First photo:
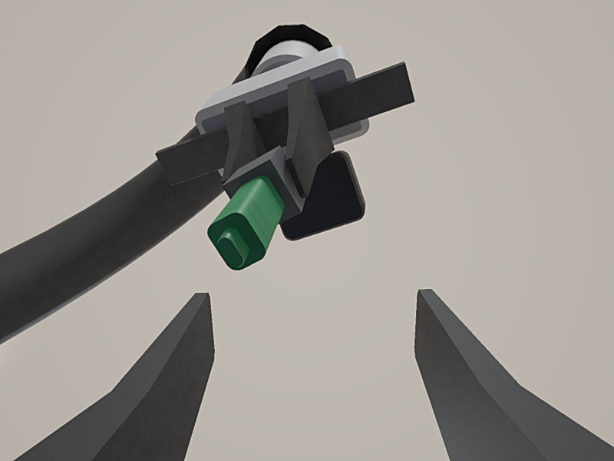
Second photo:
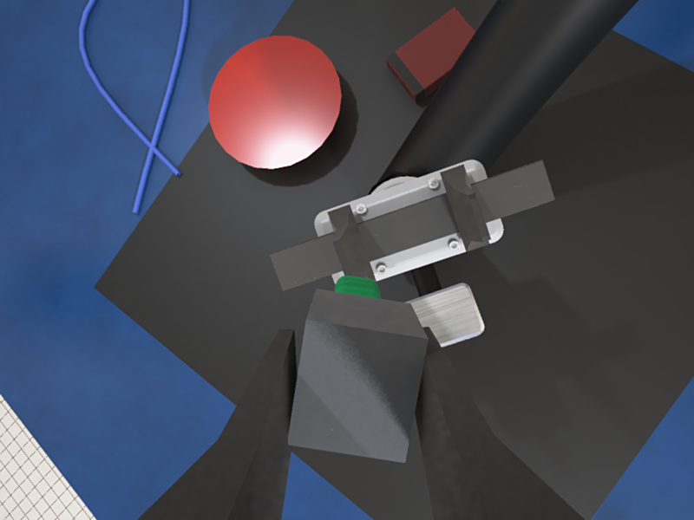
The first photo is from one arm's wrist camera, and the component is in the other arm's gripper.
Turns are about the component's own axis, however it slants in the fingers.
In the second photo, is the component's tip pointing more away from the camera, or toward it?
away

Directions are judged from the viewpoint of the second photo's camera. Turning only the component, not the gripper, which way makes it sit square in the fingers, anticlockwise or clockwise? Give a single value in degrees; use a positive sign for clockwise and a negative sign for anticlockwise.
-10.1
